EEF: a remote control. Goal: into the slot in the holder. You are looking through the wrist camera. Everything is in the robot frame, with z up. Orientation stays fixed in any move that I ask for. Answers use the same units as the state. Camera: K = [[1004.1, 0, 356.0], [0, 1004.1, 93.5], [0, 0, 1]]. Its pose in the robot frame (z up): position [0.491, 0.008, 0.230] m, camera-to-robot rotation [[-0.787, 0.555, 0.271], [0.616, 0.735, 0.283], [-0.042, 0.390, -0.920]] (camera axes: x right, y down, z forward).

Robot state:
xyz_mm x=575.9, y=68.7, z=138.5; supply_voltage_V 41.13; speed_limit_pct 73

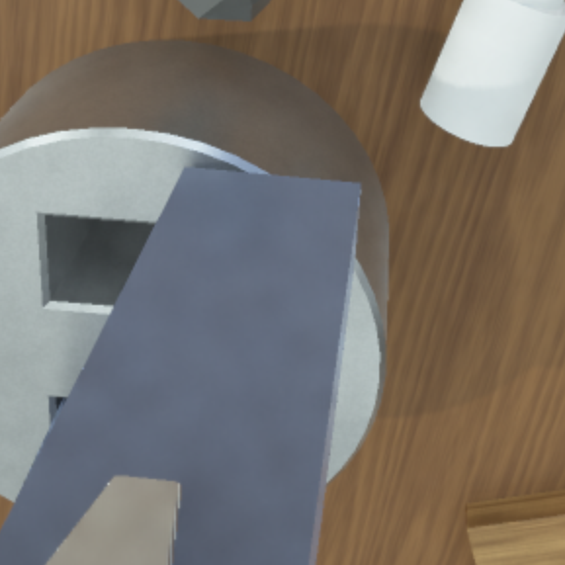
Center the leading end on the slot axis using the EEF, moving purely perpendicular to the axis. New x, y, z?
x=607.9, y=62.0, z=138.5
